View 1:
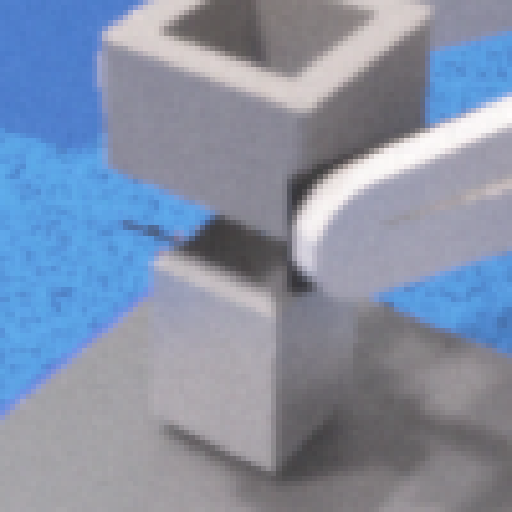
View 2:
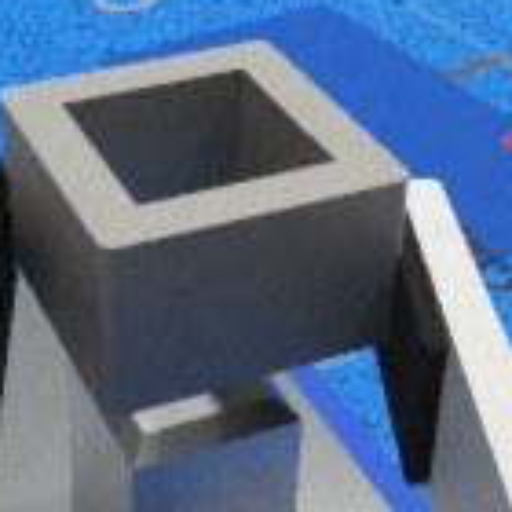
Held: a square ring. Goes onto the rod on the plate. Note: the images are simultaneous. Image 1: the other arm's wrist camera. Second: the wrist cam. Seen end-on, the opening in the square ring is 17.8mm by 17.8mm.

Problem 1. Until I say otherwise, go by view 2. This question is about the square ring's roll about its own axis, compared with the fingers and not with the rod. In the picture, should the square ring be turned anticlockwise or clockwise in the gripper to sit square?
clockwise
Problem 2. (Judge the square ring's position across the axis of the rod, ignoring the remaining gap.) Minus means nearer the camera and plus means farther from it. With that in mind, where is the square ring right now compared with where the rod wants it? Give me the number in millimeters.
-2 mm
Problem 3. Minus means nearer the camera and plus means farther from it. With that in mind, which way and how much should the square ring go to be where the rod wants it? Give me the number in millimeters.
+2 mm
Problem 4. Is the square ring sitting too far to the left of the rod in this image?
No
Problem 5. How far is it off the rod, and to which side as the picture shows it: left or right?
1 mm to the right
